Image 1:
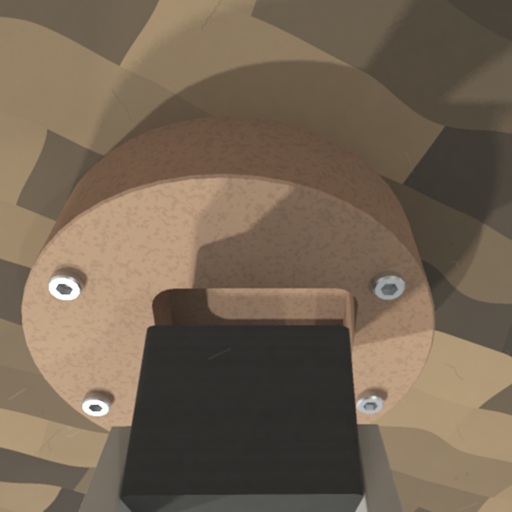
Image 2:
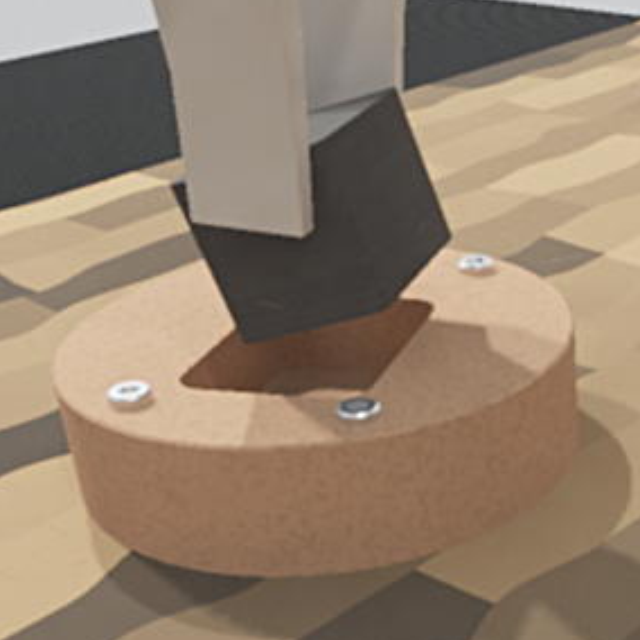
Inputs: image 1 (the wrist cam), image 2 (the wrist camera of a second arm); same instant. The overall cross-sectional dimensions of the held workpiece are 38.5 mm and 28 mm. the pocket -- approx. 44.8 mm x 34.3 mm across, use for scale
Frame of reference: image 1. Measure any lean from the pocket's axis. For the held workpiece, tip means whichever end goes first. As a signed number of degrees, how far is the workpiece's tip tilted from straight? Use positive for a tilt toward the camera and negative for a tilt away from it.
+16.6°
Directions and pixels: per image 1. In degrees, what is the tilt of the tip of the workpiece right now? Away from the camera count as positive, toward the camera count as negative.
-16.6°
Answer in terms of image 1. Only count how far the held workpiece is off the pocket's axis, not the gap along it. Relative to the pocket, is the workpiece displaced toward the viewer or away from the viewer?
Toward the viewer
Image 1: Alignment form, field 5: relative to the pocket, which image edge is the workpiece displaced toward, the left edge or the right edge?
Left edge
